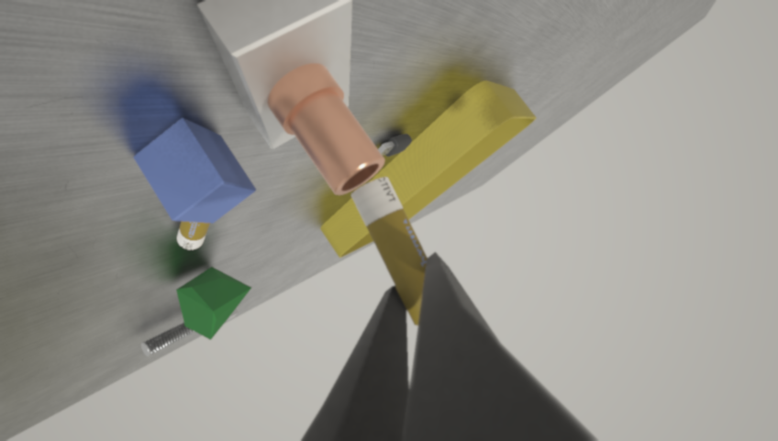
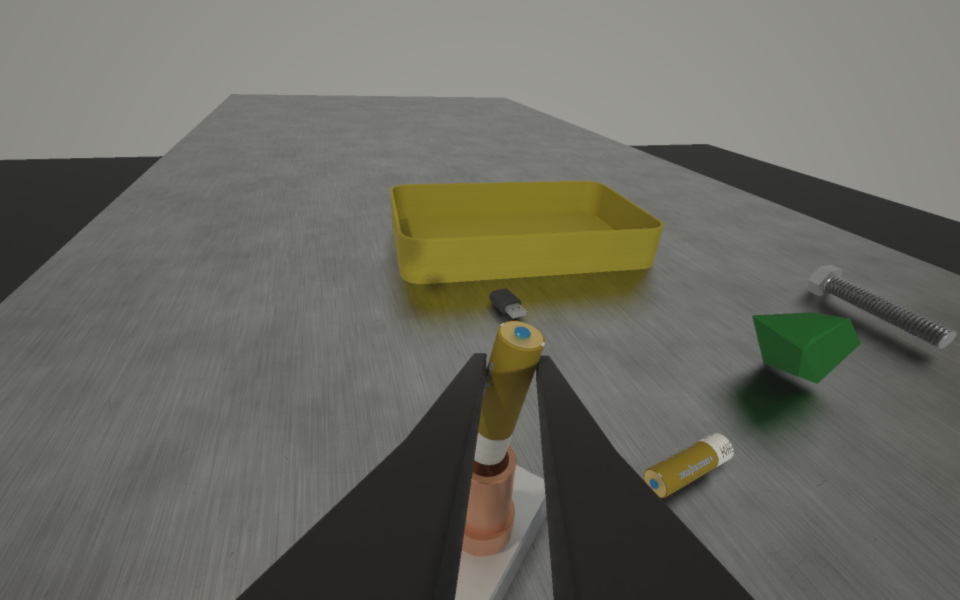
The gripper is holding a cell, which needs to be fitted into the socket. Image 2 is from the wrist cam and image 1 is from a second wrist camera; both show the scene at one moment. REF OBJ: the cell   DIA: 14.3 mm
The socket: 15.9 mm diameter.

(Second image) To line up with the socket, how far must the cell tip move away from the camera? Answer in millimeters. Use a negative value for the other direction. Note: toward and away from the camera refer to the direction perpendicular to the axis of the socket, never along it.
-1
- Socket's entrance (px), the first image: (360, 177)
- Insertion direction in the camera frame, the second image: [-0.05, 0.85, 0.52]
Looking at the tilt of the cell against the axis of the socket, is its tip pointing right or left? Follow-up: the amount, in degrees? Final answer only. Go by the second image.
Left, 9°
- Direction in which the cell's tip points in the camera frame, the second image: [-0.21, 0.83, 0.51]
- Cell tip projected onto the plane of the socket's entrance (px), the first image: (362, 176)
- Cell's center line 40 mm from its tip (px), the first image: (420, 289)
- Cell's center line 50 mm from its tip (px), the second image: (521, 334)
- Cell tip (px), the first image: (369, 185)
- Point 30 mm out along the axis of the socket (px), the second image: (492, 394)
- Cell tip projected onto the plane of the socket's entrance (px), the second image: (484, 456)
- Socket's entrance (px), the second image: (486, 457)
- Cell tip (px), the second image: (485, 448)
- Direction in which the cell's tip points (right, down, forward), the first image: [-0.44, -0.89, 0.07]
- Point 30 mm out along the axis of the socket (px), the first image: (409, 248)
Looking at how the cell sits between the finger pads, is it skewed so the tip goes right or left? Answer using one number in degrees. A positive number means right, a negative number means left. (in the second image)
-13
